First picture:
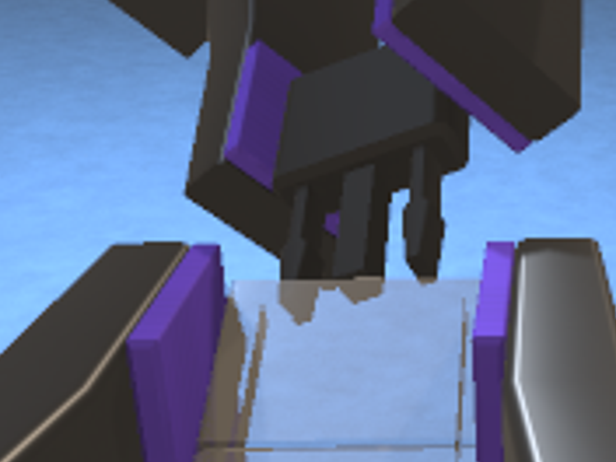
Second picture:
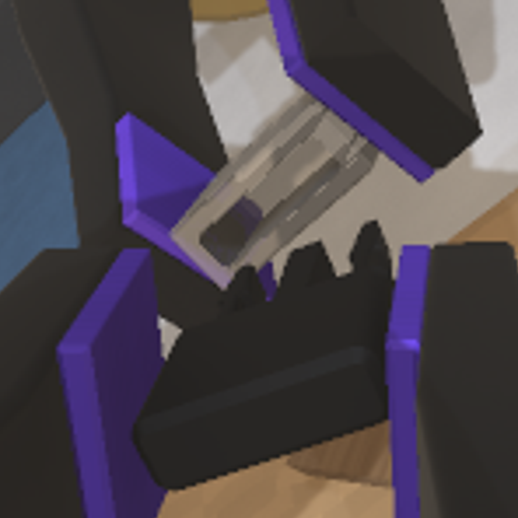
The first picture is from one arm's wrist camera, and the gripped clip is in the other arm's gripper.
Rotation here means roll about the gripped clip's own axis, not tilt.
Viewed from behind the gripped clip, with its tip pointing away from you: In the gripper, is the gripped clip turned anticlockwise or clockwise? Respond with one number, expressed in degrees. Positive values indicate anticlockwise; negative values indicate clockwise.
+19
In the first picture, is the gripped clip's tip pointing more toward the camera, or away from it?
toward
